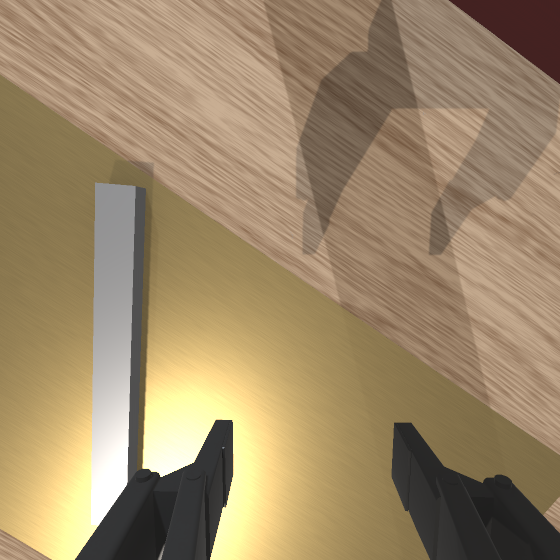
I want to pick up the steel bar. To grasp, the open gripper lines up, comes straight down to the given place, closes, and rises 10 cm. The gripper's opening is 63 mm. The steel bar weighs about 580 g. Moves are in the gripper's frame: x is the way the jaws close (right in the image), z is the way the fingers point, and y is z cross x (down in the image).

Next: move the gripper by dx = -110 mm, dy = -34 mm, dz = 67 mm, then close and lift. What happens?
The fingers miss it, and close on air.

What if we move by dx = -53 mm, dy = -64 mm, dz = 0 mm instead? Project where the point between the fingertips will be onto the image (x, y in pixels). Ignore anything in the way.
(174, 289)

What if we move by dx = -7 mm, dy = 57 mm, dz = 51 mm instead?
(292, 490)

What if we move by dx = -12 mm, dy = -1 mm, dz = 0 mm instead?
(282, 444)

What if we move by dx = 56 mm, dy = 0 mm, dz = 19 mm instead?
(435, 425)
